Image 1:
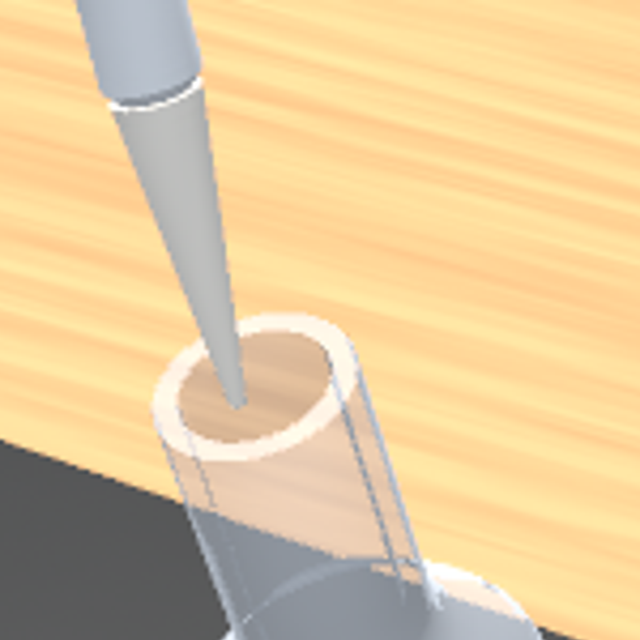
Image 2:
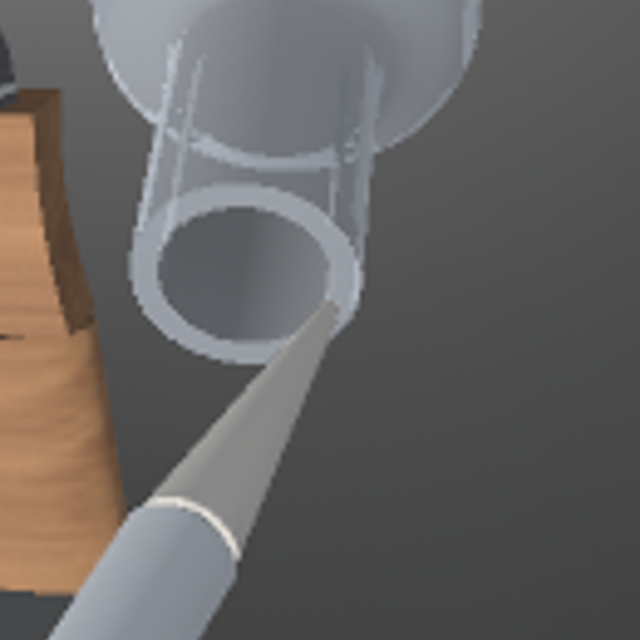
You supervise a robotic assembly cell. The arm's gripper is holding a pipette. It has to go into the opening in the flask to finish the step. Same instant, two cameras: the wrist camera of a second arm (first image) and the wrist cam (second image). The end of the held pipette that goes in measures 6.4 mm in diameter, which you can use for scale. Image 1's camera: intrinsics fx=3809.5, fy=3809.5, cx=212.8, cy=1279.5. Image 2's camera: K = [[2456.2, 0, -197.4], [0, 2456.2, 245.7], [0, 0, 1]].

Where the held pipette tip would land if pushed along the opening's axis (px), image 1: [252, 443]
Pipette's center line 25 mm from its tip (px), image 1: [145, 53]
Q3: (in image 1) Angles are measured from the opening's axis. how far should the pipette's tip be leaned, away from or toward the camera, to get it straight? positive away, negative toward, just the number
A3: +18°
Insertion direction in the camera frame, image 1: [0.27, 0.57, 0.78]
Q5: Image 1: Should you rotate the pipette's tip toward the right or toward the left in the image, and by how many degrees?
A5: Toward the right, 4°
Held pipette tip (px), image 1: [238, 404]
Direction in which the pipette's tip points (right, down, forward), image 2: [0.51, -0.59, 0.62]
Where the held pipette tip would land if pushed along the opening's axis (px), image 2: [334, 273]
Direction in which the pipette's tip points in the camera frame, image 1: [0.25, 0.80, 0.55]
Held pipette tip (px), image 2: [331, 307]
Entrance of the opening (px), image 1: [254, 386]
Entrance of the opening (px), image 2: [244, 276]
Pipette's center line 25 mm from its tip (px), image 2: [168, 568]
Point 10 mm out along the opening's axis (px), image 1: [216, 277]
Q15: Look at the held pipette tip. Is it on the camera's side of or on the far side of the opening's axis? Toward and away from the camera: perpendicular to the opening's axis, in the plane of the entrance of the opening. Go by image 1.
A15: Camera's side
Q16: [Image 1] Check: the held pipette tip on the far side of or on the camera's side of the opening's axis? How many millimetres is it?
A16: Camera's side, 5.7 mm
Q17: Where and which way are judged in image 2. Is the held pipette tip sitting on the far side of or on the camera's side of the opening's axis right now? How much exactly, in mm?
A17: Camera's side, 1.2 mm
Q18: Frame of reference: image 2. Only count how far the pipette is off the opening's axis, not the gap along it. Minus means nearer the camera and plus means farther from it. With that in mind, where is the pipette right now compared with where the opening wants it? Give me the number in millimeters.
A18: -1.2 mm
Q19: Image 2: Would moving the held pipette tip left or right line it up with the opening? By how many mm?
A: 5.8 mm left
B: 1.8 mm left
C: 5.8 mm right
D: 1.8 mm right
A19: A
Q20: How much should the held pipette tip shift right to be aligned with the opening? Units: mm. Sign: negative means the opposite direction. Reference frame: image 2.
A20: -5.8
